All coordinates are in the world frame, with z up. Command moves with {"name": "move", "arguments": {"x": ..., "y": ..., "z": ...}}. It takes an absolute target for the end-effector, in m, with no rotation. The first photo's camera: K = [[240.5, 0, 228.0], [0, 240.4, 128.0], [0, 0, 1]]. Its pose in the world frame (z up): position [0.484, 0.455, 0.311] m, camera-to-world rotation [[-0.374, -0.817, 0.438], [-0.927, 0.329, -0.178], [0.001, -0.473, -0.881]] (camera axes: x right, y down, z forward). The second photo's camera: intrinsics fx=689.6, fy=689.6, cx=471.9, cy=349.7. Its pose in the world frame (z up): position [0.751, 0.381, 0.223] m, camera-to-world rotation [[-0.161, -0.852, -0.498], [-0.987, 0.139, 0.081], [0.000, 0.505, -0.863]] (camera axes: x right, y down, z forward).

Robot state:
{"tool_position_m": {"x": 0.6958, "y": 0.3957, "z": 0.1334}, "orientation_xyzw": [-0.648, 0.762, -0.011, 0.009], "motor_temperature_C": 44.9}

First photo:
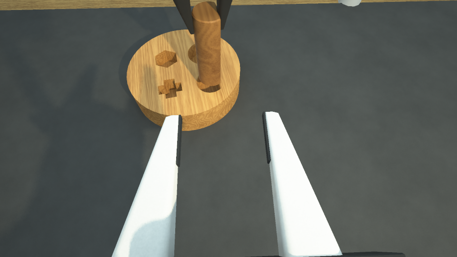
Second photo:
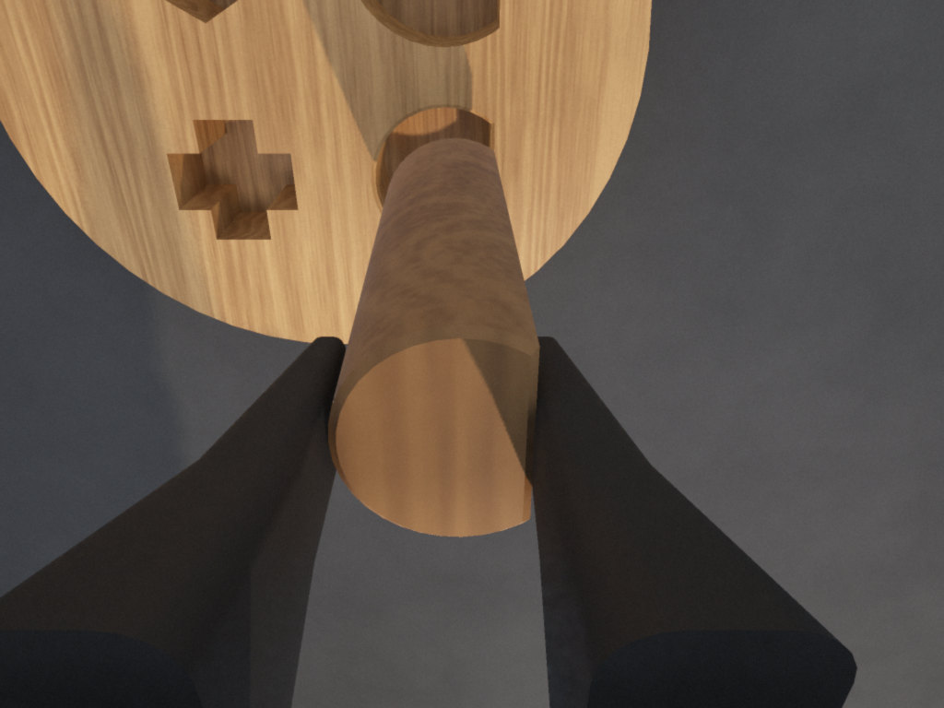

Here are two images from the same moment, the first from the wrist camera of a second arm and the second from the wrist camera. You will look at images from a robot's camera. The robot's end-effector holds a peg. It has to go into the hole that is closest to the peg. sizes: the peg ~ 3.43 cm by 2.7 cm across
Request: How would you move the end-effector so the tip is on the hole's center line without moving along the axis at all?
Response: {"name": "move", "arguments": {"x": 0.6986, "y": 0.3977, "z": 0.1334}}
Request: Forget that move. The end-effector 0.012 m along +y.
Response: {"name": "move", "arguments": {"x": 0.6958, "y": 0.4077, "z": 0.1334}}
